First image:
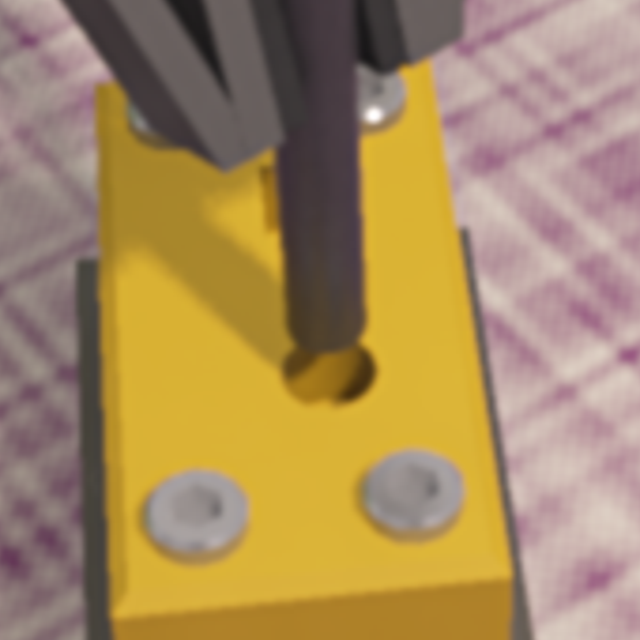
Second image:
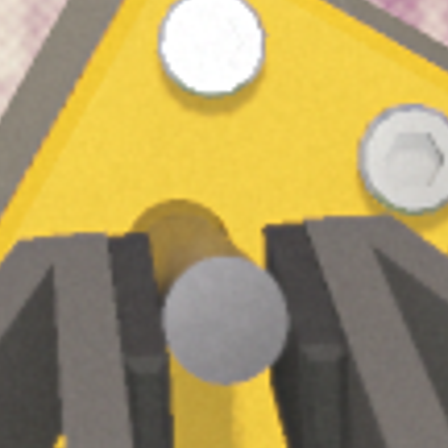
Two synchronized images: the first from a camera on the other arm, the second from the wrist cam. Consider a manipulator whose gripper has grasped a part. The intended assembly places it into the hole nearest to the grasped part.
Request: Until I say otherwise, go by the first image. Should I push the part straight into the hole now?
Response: Yes. It's lined up and straight, so push it straight in.
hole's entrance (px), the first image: (329, 371)
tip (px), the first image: (326, 322)
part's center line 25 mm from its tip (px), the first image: (310, 35)
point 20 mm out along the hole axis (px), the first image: (318, 154)
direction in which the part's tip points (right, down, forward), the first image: [-0.05, 0.70, 0.71]
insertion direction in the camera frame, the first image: [-0.06, 0.71, 0.71]
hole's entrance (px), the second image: (178, 255)
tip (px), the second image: (182, 261)
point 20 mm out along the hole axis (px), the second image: (198, 286)
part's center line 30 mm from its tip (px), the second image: (222, 316)
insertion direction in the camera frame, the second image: [-0.01, 0.18, 0.98]
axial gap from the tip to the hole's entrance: 5 mm
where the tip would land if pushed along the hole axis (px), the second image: (178, 255)
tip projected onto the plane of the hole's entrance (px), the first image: (329, 371)
